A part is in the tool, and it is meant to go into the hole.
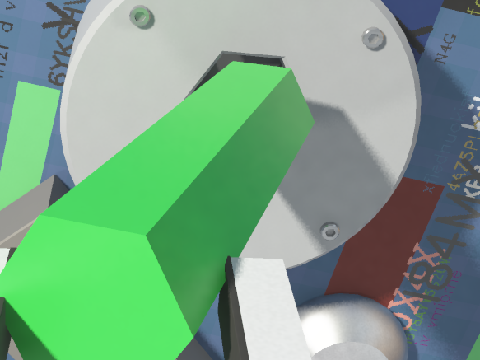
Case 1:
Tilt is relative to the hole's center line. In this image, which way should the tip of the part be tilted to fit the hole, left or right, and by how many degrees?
Left, 15 degrees

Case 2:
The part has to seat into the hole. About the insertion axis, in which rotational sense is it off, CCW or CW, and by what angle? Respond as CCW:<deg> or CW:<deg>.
CCW:3

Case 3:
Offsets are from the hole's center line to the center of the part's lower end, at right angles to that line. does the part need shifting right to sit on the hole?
no

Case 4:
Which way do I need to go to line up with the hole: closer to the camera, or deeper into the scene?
Deeper into the scene.

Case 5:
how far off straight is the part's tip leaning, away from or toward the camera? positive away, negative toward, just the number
+14°
